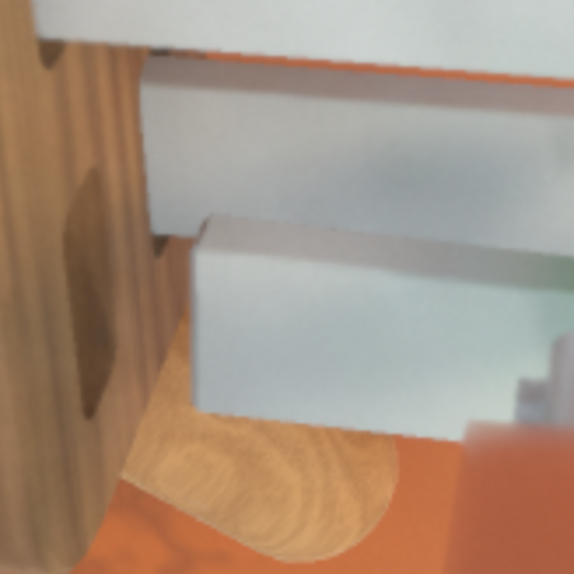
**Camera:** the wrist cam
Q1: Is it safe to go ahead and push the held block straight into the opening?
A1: Not yet. Swing the held block's rear end 2 degrees toward the top of the picture, pivoting on its leading end. Twist it 2 degrees anticlockwise, as seen from its rear end. Then slide it straight in.
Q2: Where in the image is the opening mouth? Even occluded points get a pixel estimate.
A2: (91, 295)
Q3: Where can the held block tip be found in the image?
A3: (197, 313)
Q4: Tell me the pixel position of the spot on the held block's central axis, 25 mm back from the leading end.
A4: (504, 348)
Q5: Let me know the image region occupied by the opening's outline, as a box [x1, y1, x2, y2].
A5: [59, 151, 119, 435]
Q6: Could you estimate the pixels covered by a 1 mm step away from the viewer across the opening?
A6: 3.4
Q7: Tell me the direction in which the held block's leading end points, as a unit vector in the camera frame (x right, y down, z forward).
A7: [-0.99, -0.12, -0.03]
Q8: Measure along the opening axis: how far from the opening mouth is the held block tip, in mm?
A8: 8.5 mm
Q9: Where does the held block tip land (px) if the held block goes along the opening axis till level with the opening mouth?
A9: (91, 304)
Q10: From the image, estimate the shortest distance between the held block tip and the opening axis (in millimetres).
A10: 0.9 mm
